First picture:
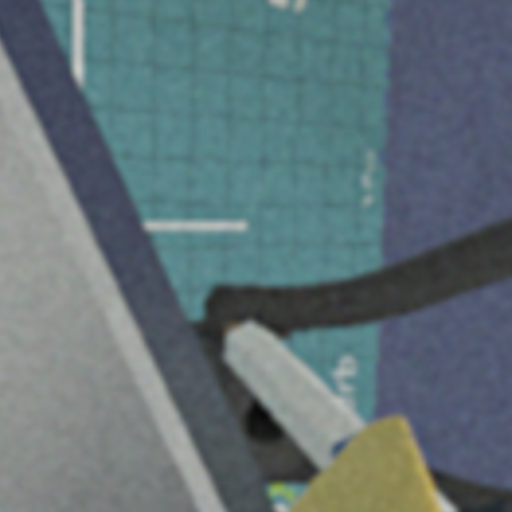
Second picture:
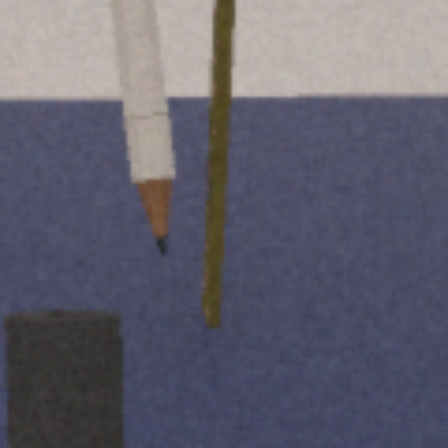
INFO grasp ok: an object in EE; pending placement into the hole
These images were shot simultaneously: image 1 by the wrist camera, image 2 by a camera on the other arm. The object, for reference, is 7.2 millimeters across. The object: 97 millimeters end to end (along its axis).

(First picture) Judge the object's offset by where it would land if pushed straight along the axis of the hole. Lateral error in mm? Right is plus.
-8.2 mm
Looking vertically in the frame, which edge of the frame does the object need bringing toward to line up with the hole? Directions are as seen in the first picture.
The bottom edge
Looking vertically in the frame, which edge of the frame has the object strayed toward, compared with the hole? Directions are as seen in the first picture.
The top edge
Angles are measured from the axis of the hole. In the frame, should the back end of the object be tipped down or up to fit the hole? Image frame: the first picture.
up
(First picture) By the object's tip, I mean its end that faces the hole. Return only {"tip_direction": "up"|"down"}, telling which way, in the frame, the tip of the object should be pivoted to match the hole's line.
{"tip_direction": "down"}
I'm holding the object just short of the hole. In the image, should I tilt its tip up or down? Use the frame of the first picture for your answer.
Down
